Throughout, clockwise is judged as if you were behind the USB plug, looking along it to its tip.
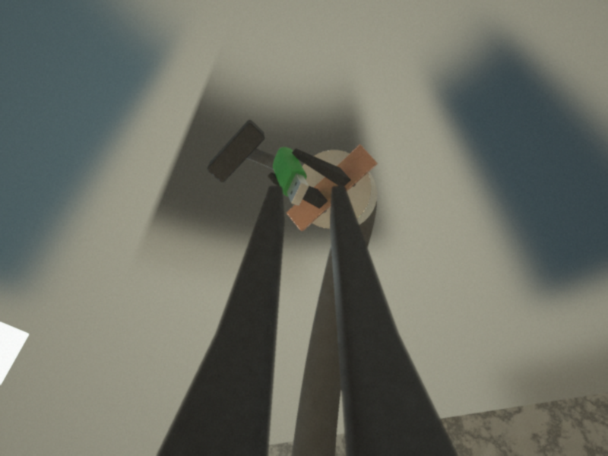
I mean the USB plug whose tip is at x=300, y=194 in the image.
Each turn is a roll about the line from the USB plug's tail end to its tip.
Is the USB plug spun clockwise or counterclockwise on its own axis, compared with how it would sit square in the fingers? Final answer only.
Clockwise
